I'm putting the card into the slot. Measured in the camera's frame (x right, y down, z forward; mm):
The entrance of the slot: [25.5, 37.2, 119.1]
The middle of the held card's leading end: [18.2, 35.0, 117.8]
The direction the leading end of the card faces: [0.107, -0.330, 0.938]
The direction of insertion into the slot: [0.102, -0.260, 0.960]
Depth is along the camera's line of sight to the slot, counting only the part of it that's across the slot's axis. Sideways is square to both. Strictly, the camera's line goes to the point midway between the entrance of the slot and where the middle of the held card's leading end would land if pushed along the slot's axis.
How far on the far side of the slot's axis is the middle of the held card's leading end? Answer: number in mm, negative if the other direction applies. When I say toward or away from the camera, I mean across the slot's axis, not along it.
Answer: -3.7

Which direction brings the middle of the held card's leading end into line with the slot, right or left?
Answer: Right

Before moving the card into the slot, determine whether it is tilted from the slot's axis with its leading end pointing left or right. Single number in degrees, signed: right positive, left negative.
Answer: 1

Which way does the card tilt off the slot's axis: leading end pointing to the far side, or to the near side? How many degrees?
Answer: Near side, 4 degrees
